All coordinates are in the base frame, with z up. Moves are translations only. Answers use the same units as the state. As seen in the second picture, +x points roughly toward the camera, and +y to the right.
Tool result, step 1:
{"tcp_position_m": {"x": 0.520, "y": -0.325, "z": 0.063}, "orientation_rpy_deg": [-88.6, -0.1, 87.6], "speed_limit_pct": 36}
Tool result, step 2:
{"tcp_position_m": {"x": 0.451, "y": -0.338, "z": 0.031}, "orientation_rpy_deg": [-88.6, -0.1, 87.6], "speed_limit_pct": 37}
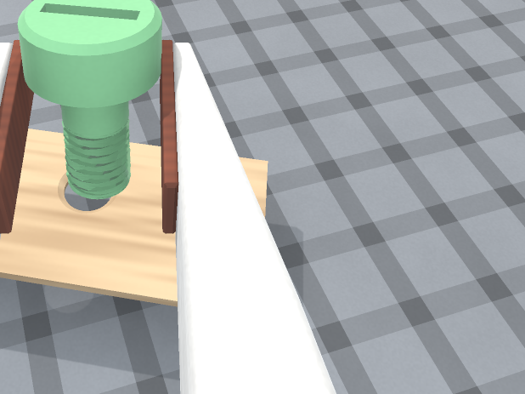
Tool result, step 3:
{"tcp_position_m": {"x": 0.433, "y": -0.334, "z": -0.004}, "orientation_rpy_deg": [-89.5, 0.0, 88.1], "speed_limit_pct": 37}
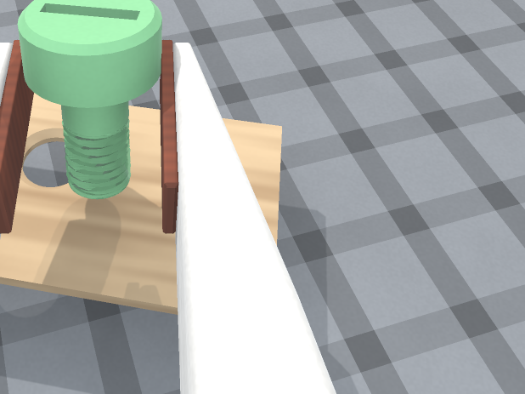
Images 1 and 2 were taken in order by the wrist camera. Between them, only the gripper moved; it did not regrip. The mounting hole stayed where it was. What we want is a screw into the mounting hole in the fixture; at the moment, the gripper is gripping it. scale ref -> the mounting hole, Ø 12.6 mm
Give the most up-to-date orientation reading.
[-89.5, 0.0, 88.1]
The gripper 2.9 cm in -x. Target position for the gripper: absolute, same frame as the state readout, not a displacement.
{"x": 0.404, "y": -0.334, "z": -0.004}
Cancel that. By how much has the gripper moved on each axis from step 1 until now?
{"x": -0.087, "y": -0.009, "z": -0.067}
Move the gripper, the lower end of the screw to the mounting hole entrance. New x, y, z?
{"x": 0.424, "y": -0.344, "z": -0.009}
